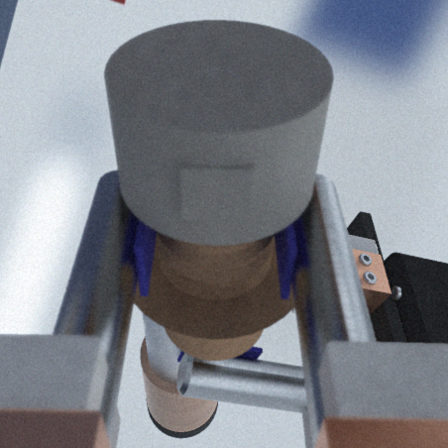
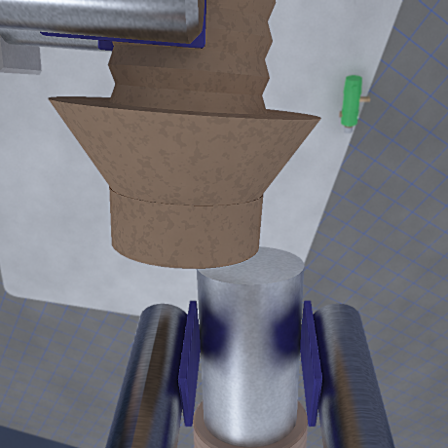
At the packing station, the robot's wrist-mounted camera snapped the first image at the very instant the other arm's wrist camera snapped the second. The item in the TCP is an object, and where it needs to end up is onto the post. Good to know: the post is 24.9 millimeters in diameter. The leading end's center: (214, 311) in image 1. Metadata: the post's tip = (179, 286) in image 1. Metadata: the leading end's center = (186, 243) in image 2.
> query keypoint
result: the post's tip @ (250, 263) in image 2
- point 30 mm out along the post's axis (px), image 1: (177, 226)
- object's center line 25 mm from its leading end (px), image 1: (215, 254)
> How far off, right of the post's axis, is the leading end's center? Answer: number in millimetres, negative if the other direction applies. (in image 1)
10.5
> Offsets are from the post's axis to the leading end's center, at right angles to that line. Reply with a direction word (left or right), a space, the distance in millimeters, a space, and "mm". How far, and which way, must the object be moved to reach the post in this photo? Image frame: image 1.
left 10.5 mm
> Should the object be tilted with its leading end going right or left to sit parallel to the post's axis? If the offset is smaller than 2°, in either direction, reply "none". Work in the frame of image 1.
none
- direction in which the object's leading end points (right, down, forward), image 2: [-0.07, 0.92, 0.39]
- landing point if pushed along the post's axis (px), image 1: (213, 326)
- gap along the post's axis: 8.4 mm
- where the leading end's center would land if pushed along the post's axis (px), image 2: (188, 282)
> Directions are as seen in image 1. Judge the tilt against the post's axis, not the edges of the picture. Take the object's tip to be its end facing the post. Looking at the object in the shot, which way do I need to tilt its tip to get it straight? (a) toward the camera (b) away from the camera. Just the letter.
b
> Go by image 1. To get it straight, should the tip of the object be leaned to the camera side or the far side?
Lean it 4° to the far side.
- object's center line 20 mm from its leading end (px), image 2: (188, 141)
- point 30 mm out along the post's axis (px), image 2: (250, 127)
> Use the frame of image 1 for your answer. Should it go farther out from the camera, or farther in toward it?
Farther out from the camera, 13.3 mm.
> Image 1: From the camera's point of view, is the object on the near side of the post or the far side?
The near side.
